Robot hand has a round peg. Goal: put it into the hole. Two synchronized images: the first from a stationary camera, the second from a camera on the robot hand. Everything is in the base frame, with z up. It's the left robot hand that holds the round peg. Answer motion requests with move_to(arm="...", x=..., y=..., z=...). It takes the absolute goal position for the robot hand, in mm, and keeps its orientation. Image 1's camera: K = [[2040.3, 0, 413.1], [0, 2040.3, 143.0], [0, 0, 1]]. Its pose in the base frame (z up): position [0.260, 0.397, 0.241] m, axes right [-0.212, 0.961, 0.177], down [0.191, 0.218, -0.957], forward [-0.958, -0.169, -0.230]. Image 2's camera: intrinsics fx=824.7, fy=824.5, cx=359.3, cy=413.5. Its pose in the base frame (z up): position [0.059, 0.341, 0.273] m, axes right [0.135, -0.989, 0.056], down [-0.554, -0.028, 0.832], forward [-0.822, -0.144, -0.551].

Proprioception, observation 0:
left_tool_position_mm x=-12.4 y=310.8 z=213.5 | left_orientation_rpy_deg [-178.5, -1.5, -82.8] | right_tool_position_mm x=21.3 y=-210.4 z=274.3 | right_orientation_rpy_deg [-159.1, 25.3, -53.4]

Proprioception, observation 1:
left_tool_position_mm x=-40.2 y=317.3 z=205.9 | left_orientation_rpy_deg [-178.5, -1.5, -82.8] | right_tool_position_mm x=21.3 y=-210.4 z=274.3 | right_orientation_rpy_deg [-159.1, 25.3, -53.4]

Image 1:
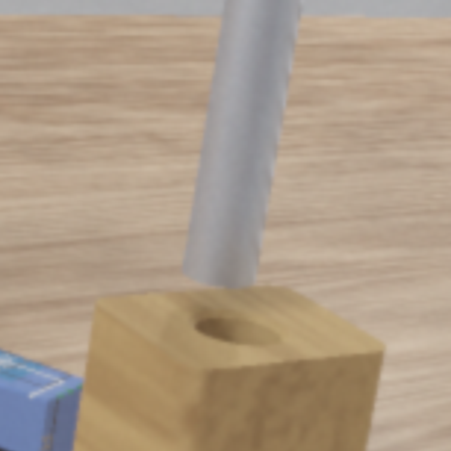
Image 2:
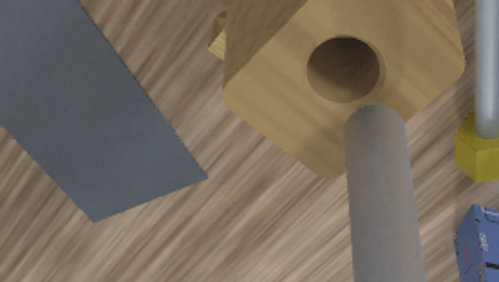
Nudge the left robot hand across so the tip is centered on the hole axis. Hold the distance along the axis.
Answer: move_to(arm="left", x=-31.7, y=324.1, z=205.9)
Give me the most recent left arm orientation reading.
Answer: [-178.5, -1.5, -82.8]
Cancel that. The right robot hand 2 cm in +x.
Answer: move_to(arm="right", x=41.3, y=-210.4, z=274.3)
